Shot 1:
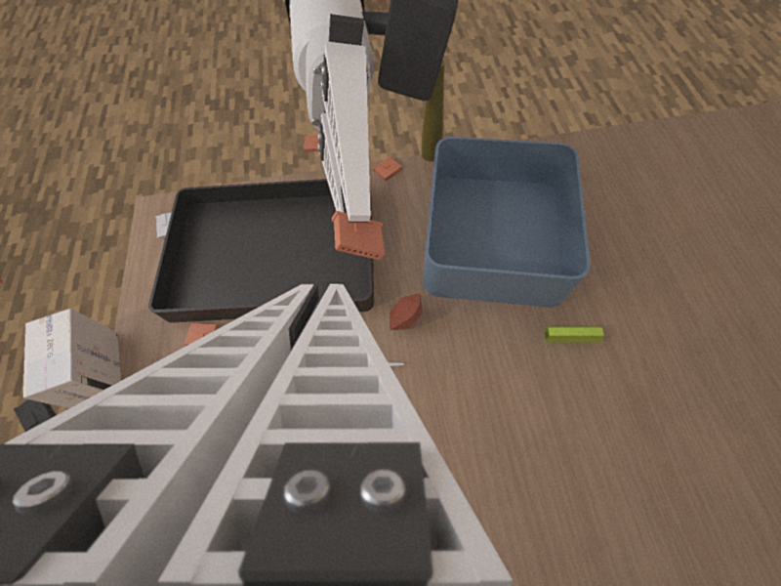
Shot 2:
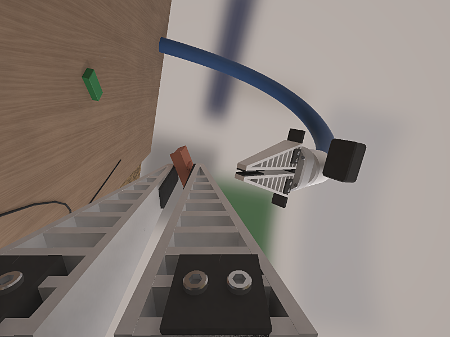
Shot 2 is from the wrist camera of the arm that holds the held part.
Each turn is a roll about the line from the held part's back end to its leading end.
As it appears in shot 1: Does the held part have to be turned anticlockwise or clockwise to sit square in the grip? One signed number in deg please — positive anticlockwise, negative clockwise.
18.2
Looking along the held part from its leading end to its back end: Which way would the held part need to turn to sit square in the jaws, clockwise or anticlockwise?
anticlockwise
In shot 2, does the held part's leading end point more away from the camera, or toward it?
away
